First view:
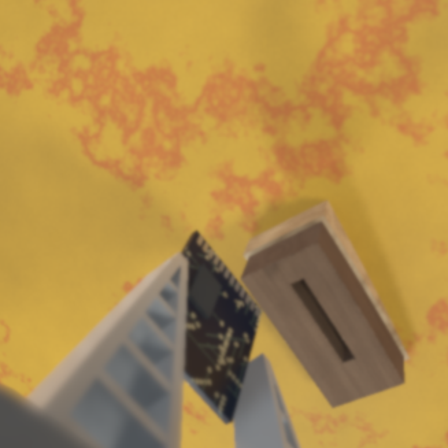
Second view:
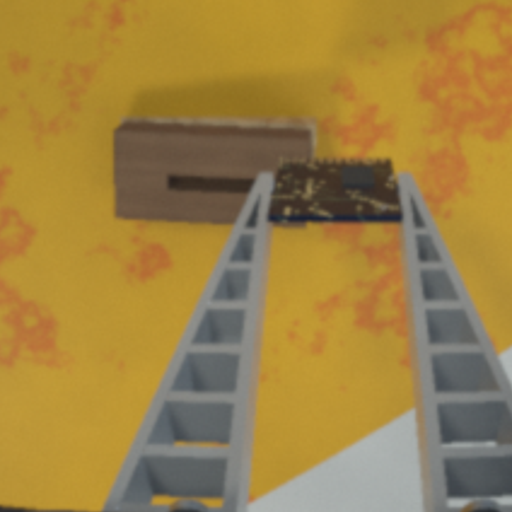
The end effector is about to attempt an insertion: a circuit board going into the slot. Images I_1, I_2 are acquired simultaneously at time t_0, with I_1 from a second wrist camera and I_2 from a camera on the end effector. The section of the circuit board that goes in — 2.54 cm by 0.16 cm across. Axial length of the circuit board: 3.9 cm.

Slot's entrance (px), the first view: (324, 323)
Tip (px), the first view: (228, 272)
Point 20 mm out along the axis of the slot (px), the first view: (315, 373)
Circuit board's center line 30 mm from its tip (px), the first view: (198, 350)
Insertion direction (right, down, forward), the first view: [0.26, -0.57, 0.78]
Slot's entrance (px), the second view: (222, 185)
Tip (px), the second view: (335, 161)
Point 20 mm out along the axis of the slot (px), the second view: (210, 209)
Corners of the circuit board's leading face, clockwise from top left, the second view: (280, 158), (390, 158), (390, 164), (280, 164)
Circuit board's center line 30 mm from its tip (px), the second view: (335, 204)
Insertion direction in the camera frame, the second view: [0.00, -0.25, 0.97]
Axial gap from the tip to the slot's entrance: 8.5 mm
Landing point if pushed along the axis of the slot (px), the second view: (335, 153)
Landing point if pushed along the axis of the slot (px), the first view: (236, 254)
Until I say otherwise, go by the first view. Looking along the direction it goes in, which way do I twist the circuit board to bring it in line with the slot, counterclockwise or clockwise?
Twist it 3° clockwise.
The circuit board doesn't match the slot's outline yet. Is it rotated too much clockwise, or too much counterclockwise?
It's rotated too much counterclockwise.
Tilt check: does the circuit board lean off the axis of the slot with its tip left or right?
Left
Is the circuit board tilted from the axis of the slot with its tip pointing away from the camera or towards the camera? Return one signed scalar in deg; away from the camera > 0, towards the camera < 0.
2
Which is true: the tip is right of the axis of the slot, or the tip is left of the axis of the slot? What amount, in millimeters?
Left, 25.9 mm
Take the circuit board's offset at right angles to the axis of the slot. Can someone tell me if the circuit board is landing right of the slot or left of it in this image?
It's landing left of it.
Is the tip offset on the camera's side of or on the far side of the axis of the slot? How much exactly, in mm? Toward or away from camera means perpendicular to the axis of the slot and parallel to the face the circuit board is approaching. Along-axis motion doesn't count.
Camera's side, 12.4 mm
